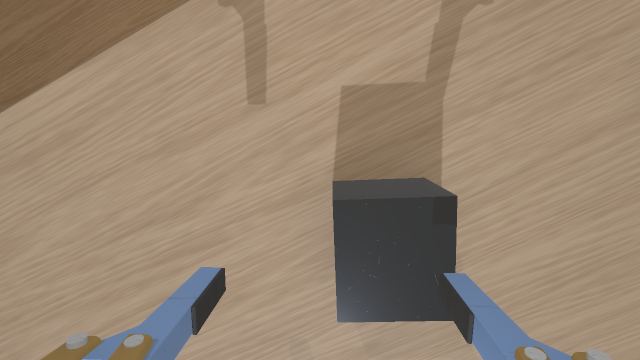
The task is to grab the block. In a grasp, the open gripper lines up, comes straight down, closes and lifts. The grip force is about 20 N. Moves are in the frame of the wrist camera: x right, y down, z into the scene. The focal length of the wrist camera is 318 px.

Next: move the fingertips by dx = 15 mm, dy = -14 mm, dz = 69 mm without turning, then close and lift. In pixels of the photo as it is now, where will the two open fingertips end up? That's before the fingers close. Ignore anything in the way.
(281, 223) and (420, 226)

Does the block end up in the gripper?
No.

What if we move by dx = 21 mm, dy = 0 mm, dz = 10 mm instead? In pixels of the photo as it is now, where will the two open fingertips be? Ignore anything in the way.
(279, 271) and (477, 276)

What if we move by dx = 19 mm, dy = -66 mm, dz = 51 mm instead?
(284, 136) and (438, 137)

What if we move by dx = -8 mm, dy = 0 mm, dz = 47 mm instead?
(235, 252) and (391, 256)
